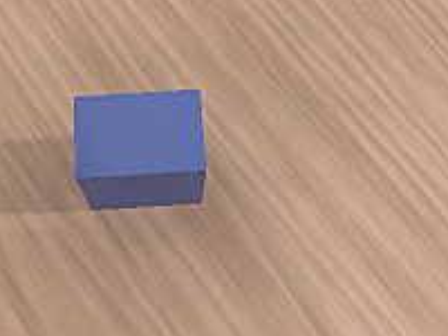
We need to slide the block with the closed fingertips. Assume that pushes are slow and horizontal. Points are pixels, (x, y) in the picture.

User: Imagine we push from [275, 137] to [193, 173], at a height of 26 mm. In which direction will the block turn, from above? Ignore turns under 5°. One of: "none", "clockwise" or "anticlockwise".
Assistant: clockwise
